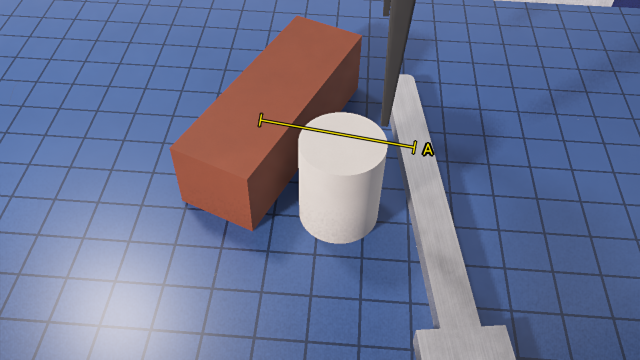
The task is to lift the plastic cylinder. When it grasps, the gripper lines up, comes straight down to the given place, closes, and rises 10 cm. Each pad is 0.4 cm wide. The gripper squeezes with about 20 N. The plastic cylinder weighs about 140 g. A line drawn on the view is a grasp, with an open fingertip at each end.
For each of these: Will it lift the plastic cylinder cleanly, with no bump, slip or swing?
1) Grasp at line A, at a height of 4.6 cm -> No
